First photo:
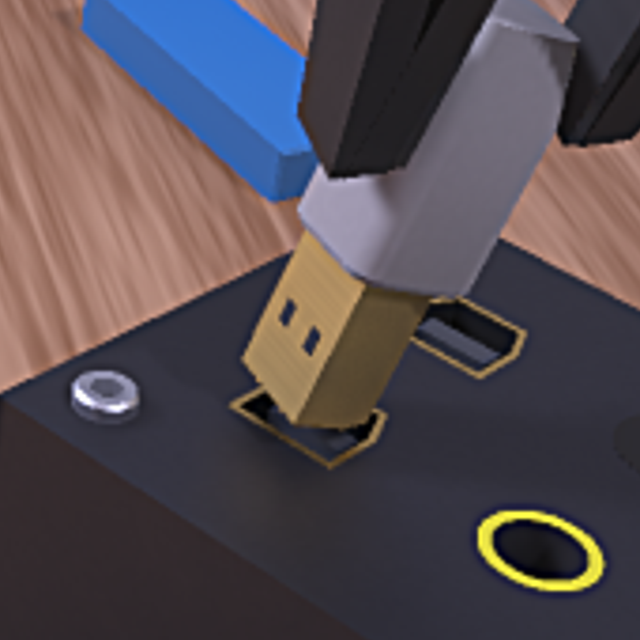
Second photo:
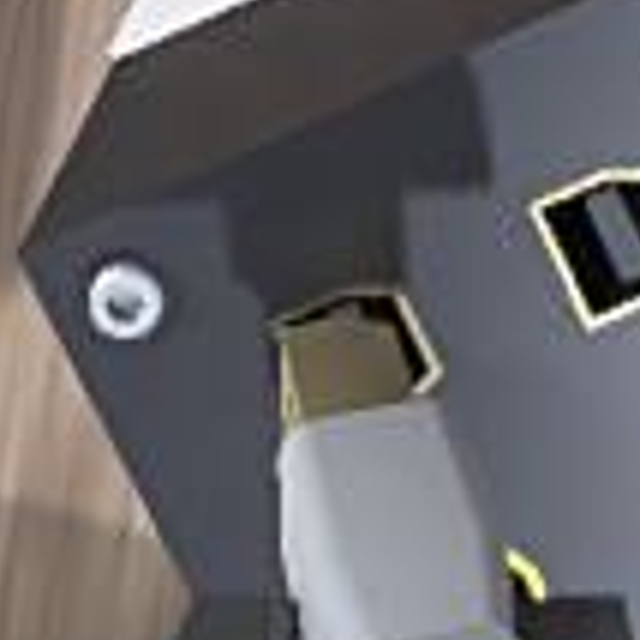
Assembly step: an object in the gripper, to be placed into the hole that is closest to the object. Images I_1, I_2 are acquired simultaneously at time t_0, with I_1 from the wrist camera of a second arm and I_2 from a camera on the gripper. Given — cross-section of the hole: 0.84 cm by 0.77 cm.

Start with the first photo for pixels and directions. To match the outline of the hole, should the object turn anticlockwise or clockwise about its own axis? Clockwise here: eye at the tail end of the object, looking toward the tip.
anticlockwise
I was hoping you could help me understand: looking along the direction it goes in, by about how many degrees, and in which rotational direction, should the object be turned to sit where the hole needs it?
23° counterclockwise
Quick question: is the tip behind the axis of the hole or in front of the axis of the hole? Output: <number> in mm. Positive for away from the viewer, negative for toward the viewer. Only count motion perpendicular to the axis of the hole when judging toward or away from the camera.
-0.9
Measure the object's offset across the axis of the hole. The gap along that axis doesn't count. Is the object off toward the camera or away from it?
toward
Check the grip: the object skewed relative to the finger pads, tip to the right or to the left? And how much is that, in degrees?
left, 17°
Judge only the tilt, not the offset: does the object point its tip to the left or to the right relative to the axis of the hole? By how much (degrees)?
left, 13°
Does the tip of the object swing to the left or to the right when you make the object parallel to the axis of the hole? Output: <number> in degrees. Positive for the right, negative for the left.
13
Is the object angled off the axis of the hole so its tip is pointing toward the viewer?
yes
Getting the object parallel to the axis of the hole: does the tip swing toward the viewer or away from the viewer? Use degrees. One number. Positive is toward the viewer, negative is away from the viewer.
-8
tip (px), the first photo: [306, 398]
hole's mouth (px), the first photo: [315, 415]
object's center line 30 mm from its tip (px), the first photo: [500, 22]
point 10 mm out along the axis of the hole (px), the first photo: [343, 298]
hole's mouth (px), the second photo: [359, 356]
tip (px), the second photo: [337, 374]
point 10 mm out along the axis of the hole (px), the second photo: [344, 446]
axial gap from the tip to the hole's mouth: 1.8 mm
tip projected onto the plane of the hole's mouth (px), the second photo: [340, 359]
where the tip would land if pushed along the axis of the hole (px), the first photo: [301, 419]
